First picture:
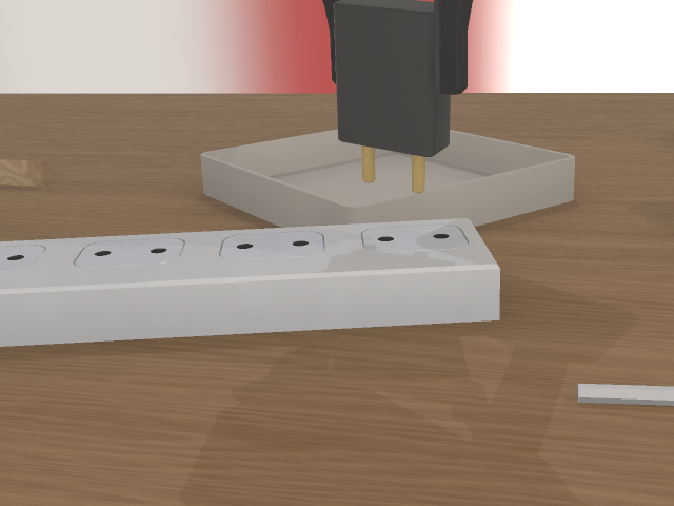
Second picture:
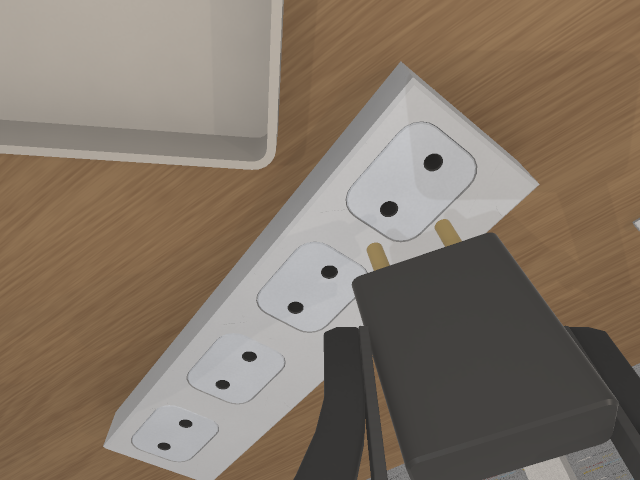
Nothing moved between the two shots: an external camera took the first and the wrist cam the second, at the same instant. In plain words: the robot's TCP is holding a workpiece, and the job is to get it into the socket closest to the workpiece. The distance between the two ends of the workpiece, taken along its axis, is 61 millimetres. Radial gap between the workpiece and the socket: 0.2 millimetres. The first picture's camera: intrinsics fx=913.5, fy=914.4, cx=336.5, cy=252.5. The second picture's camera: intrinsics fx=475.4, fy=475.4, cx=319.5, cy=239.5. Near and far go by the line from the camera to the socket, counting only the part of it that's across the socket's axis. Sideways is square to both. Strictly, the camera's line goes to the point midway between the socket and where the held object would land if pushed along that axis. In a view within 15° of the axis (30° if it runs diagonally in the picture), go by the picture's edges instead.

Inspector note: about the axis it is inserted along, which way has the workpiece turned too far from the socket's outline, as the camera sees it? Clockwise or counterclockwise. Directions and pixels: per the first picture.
clockwise

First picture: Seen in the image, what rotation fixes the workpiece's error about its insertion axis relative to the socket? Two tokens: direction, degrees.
anticlockwise 35

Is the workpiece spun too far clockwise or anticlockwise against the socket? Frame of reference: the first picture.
clockwise

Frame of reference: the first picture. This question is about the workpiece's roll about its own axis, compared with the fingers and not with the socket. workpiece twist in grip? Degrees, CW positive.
-17°

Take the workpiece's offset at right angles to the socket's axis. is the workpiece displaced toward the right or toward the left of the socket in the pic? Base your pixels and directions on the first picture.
toward the left

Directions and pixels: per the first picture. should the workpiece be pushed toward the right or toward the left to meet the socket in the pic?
toward the right

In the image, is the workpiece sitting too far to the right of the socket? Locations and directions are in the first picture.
No

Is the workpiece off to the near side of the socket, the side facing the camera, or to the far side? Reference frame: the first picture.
near

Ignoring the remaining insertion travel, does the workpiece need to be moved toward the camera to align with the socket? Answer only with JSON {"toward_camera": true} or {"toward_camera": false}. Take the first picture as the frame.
{"toward_camera": false}

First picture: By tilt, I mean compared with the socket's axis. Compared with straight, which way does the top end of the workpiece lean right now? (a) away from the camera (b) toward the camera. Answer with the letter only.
b

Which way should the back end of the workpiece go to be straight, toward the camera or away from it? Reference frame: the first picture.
Away from the camera, by 8°.
